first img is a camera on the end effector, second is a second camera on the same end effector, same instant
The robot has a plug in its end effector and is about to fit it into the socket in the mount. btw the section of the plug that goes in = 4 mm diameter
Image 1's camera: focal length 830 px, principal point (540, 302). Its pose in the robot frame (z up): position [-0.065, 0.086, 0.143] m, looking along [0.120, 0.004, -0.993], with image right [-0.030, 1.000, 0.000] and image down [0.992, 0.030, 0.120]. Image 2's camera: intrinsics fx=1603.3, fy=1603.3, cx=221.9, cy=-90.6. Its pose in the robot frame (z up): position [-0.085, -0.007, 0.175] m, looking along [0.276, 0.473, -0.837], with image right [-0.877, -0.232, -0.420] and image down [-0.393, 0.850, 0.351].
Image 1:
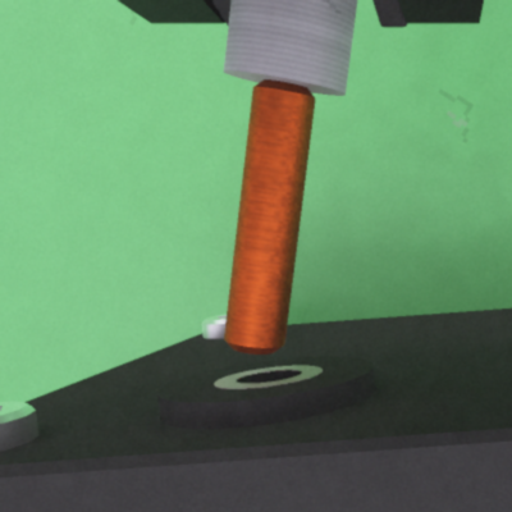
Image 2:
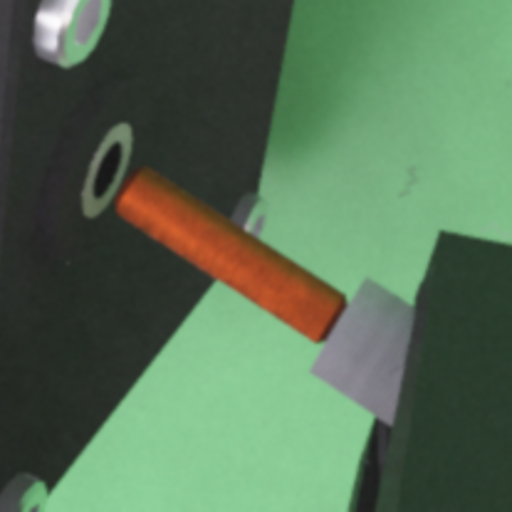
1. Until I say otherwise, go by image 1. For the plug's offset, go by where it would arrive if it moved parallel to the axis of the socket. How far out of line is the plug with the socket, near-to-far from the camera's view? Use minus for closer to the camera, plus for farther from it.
-1.2 mm
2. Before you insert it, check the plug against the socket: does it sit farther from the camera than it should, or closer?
Closer
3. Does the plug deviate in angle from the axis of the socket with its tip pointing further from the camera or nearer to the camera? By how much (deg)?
Further, 5°
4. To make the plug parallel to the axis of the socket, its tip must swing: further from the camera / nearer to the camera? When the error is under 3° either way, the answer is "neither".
Nearer
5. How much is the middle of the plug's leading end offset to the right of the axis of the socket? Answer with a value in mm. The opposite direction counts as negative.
-0.8
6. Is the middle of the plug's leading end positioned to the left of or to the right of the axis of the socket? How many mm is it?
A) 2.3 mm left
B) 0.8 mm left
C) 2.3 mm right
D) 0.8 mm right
B
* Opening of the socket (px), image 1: (269, 376)
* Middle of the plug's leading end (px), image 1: (253, 349)
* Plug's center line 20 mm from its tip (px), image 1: (289, 52)
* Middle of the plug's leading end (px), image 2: (125, 185)
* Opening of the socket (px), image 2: (107, 170)
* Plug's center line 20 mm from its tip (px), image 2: (362, 339)
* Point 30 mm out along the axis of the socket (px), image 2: (494, 327)
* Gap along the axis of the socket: 2.2 mm
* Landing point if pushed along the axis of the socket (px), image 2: (98, 174)
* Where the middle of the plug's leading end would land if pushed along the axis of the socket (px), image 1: (257, 381)
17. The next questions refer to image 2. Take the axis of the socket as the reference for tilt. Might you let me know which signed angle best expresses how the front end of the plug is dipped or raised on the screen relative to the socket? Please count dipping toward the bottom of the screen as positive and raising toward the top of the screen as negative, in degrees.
-10°
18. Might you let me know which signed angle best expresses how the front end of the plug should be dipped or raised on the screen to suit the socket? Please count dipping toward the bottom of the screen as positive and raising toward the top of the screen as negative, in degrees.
+10°
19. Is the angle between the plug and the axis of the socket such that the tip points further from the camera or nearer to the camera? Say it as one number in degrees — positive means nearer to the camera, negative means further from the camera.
+8
